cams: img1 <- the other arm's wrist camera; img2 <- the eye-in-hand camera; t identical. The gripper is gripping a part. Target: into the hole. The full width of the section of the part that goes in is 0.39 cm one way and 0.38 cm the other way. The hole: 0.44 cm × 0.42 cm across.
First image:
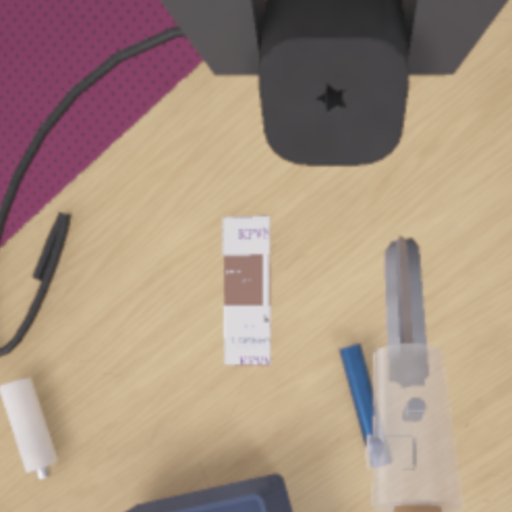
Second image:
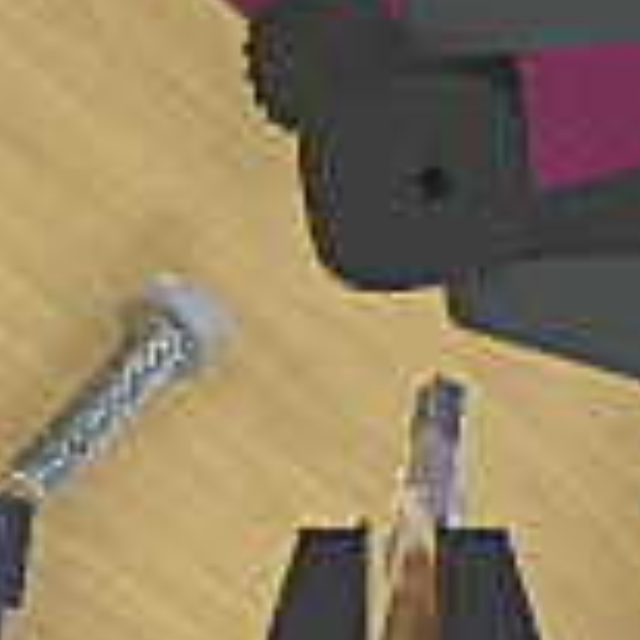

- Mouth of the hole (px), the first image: (332, 98)
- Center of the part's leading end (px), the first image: (402, 241)
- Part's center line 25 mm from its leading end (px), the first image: (414, 461)
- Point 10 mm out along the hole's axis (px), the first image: (332, 151)
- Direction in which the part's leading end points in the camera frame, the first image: [0.02, -0.89, 0.45]
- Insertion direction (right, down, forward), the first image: [0.02, -0.87, 0.49]
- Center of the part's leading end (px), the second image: (442, 386)
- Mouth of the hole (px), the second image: (433, 184)
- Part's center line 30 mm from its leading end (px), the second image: (419, 572)
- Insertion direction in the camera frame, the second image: [0.03, -0.54, 0.84]
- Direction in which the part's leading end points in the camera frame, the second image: [0.07, -0.54, 0.84]
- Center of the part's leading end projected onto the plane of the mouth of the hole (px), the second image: (447, 265)
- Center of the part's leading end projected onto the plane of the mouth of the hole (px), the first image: (392, 98)

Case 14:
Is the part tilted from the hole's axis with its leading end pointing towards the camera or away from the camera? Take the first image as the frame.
Towards

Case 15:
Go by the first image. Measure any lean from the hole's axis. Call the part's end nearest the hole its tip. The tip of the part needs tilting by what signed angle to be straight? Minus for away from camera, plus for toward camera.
-2°
